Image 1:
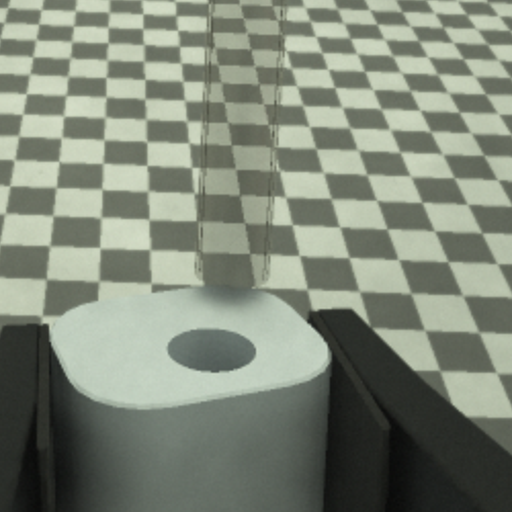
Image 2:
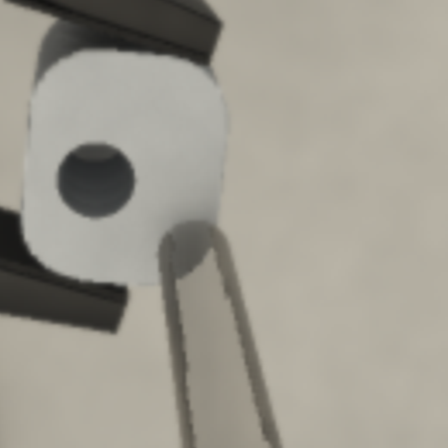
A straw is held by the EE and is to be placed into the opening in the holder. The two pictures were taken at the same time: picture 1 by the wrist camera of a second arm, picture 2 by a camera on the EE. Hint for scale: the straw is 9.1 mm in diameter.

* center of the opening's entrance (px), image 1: (211, 349)
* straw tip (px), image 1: (231, 274)
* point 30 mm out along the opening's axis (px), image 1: (216, 80)
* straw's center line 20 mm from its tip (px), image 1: (240, 116)
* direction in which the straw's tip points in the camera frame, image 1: [-0.03, 0.97, 0.26]
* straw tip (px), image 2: (194, 254)
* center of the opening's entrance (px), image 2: (96, 180)
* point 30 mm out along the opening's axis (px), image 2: (97, 251)
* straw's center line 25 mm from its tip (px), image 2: (208, 330)
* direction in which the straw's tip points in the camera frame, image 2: [-0.07, -0.28, 0.96]
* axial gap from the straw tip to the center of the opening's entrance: 2 mm
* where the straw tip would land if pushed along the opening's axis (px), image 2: (193, 249)
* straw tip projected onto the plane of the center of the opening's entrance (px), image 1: (231, 290)
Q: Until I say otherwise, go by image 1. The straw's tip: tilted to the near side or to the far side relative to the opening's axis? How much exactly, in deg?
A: near side, 1°
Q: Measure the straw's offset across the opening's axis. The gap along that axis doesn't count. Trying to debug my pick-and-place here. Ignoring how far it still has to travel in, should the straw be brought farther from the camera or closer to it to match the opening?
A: Closer
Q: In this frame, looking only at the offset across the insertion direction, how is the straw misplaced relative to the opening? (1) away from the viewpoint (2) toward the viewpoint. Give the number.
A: 1
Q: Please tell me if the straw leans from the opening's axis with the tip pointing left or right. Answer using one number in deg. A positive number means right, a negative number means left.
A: -2
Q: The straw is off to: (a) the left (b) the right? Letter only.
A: b
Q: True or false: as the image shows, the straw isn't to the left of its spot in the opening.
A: True
